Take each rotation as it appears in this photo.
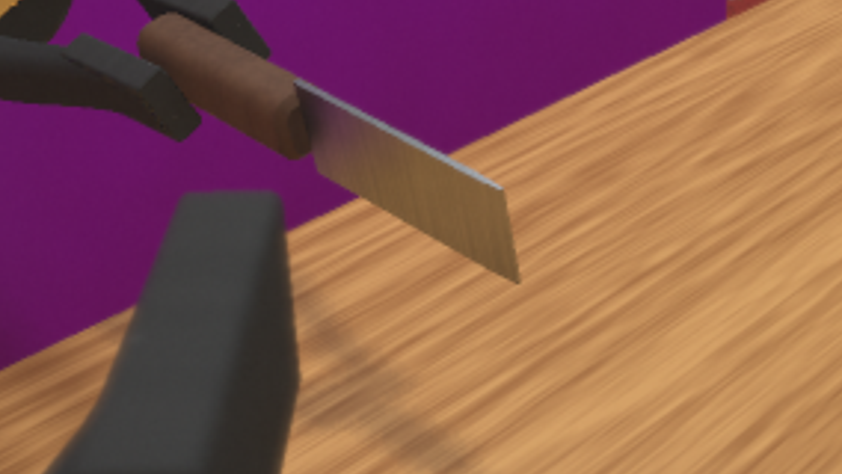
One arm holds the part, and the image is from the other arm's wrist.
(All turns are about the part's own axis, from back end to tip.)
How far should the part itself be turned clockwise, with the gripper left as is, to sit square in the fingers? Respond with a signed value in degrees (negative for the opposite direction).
-16

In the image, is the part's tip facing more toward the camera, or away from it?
Toward
